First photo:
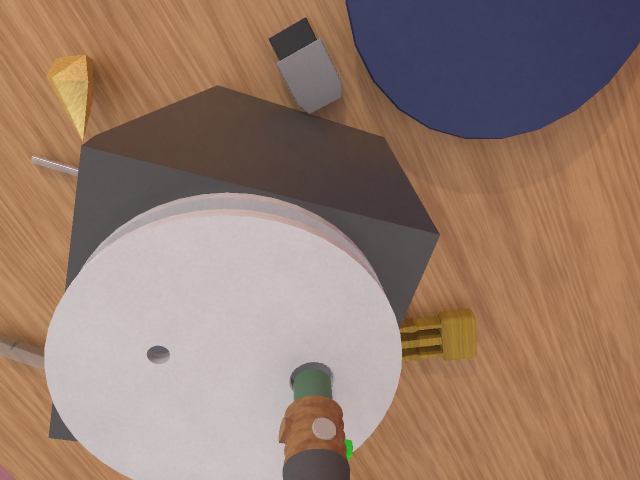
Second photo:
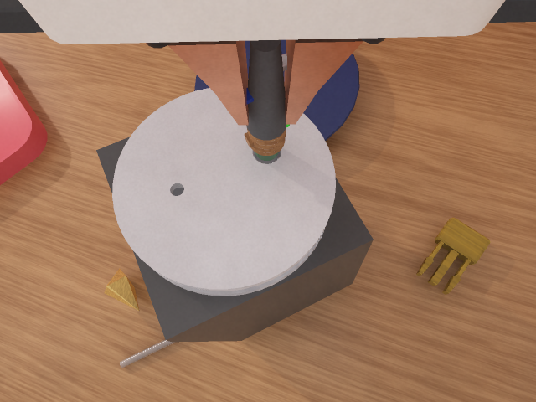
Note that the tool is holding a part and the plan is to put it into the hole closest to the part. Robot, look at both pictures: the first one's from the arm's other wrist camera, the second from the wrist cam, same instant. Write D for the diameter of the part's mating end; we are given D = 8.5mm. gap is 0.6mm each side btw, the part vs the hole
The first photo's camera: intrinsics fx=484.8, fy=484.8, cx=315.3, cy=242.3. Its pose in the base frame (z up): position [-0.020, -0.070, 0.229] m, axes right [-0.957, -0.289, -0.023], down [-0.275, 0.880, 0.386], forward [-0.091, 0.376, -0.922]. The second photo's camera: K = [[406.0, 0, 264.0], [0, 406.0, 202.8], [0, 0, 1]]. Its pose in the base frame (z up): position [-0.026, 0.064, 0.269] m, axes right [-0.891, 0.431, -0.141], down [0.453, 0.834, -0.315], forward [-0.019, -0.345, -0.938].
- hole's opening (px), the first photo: [312, 380]
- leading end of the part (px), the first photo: [312, 382]
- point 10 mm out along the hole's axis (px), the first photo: [317, 412]
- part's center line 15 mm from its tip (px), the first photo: [314, 438]
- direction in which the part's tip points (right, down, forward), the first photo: [-0.04, -0.50, 0.87]
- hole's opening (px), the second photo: [266, 151]
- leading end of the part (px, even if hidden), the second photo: [266, 150]
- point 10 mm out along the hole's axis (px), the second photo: [266, 136]
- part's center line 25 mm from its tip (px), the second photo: [266, 116]
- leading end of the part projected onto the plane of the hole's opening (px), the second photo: [266, 151]
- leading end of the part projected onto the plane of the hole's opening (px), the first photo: [312, 380]
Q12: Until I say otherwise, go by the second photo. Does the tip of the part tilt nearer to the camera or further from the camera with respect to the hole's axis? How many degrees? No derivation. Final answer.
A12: further, 6.4°
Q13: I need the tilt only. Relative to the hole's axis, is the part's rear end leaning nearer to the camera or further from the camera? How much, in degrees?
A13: nearer, 6.4°
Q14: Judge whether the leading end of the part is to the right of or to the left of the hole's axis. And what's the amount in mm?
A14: 0.0 mm
